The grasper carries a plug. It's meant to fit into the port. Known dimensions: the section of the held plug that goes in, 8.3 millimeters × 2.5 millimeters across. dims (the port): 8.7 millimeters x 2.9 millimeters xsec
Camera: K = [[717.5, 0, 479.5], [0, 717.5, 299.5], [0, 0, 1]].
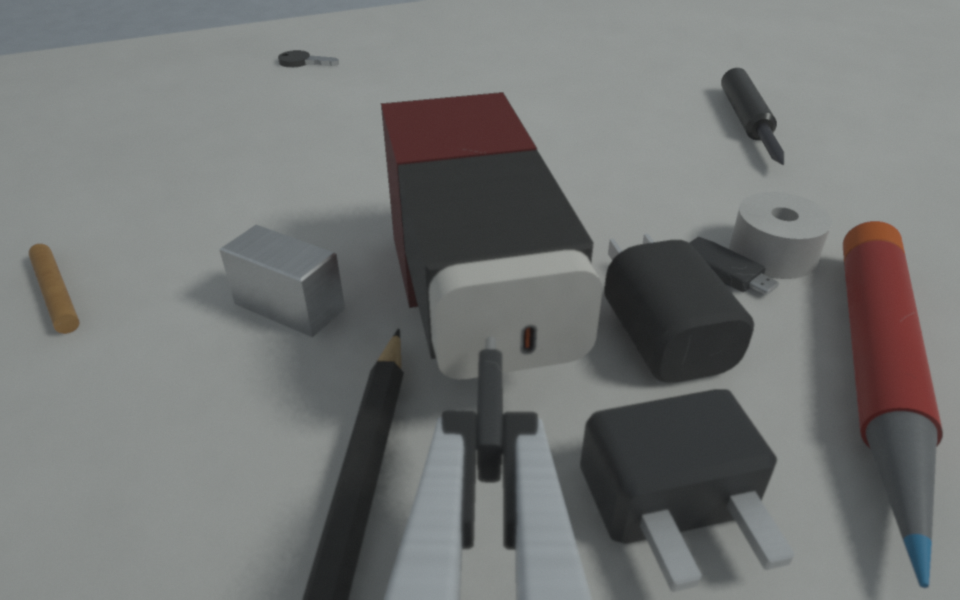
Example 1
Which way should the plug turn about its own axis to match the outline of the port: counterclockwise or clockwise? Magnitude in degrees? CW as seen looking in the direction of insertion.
0 degrees
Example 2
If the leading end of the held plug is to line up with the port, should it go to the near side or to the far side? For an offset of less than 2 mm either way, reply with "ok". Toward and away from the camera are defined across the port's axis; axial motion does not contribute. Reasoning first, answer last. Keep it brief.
Leading end at (490, 348), port at (528, 339)
Gap along the axis ≈ 3.1 mm
Pushed straight in, it lands at (487, 340)
Its miss has a component of 14.0 px to the near side
Scale that way ≈ 2.9 px/mm
Offset = 14.0 / 2.9 = 4.8 mm
Answer: Far side
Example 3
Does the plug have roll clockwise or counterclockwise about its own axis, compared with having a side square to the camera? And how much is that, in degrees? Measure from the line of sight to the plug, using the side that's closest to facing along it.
0 degrees
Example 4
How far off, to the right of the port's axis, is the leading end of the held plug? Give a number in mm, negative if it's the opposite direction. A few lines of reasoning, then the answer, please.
Leading end at (490, 348), port at (528, 339)
Gap along the axis ≈ 3.1 mm
Pushed straight in, it lands at (487, 340)
Its miss has a component of 38.5 px left
Scale that way ≈ 4.04 px/mm
Offset = 38.5 / 4.04 = 9.5 mm
Answer: -9.5
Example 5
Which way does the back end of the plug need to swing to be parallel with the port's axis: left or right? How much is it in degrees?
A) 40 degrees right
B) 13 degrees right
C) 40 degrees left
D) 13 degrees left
B
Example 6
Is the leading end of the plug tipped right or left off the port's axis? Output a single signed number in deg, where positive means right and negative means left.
13
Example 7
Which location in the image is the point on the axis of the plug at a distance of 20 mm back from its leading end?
(489, 411)
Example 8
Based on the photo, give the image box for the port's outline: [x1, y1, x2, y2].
[522, 326, 534, 352]
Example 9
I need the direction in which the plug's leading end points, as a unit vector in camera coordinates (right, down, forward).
[0.02, -0.64, 0.77]
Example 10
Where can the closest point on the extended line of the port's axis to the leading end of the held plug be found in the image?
(531, 348)
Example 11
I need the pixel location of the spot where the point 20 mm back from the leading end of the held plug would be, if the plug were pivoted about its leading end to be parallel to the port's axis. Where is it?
(510, 408)
